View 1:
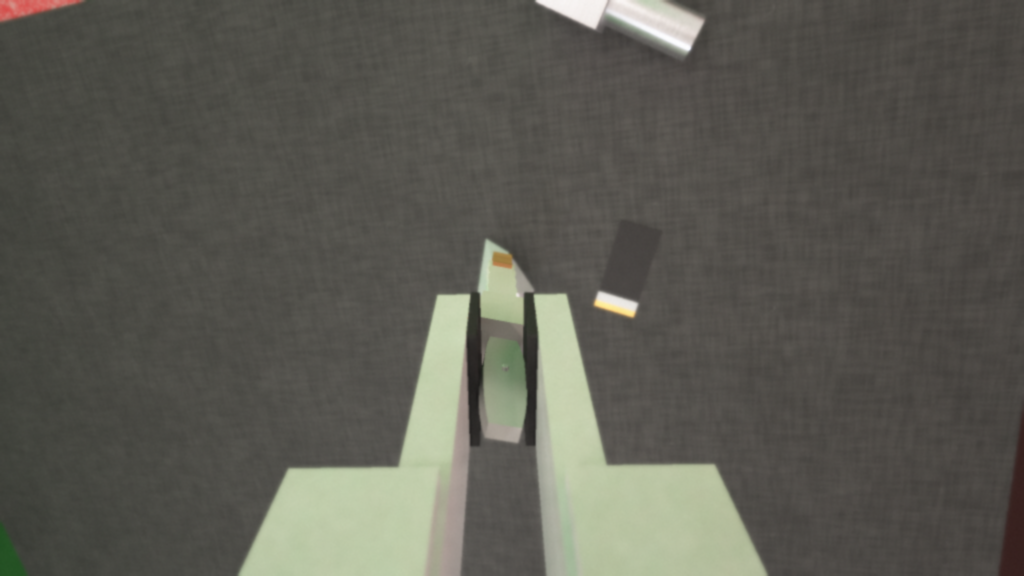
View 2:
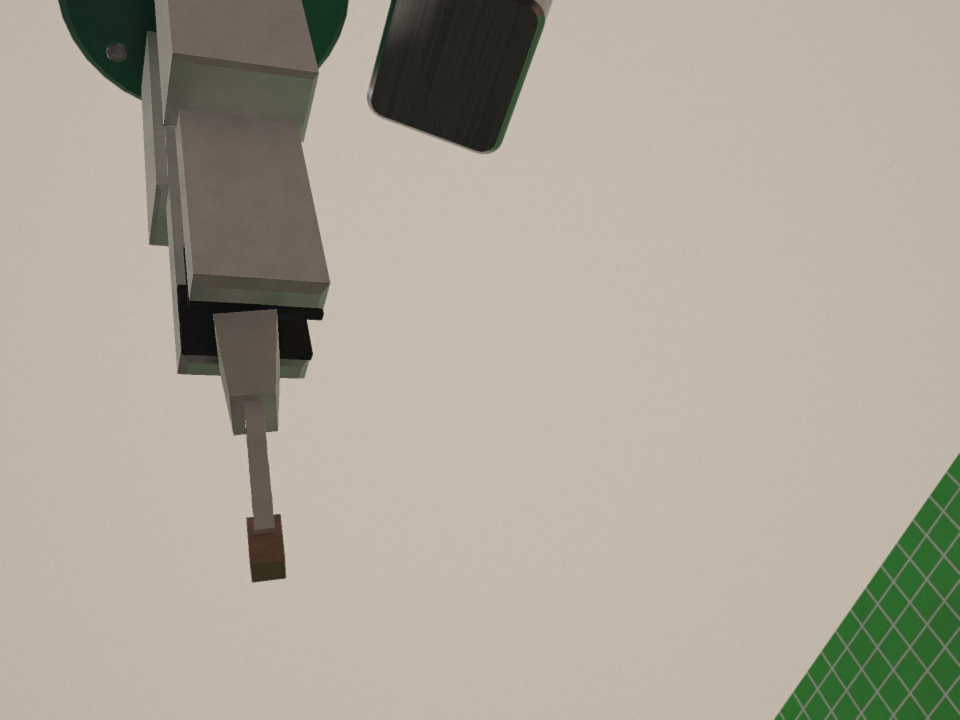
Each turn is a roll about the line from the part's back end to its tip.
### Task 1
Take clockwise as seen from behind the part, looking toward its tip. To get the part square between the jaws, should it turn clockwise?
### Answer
no
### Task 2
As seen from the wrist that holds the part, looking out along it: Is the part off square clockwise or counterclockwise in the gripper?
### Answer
clockwise
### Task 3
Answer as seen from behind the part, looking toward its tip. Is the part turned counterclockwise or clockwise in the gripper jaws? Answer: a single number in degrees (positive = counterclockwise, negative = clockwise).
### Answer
-12
